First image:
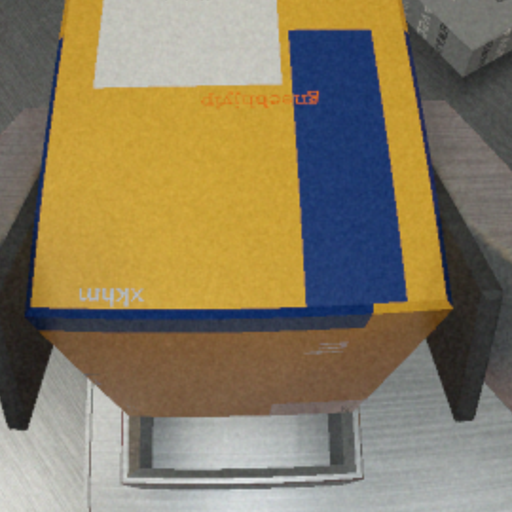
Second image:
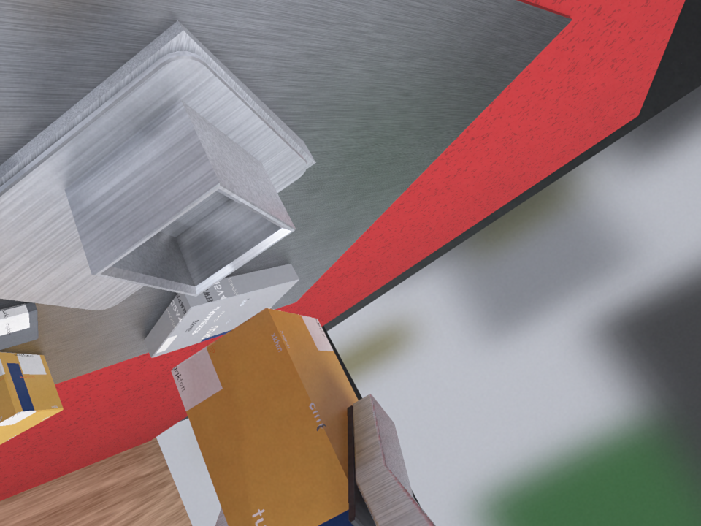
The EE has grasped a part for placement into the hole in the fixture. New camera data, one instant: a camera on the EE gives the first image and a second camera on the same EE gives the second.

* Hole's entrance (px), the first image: [239, 369]
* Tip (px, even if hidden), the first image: [238, 312]
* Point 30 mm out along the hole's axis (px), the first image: [239, 333]
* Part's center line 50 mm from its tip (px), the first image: [236, 160]
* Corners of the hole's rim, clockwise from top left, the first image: [142, 276], [333, 273], [345, 463], [138, 467]
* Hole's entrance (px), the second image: [206, 250]
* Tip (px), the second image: [249, 340]
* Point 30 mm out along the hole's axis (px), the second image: [241, 333]
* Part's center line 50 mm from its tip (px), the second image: [323, 507]
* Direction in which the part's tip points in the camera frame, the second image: [-0.46, -0.82, 0.33]
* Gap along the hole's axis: 32.3 mm
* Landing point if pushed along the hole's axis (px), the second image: [211, 252]
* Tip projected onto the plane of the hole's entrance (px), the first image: [239, 355]
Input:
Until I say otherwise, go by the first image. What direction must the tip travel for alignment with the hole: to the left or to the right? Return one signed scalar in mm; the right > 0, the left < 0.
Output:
0.1
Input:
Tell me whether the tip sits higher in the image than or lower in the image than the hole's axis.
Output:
Higher
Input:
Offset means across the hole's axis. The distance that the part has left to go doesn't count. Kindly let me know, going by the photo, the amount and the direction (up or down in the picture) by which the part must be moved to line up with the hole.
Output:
Down, 2.8 mm
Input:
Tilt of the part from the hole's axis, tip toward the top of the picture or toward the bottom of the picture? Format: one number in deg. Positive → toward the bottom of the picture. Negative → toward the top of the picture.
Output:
0
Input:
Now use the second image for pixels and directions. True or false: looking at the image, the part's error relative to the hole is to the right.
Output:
True
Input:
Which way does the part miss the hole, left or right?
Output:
right
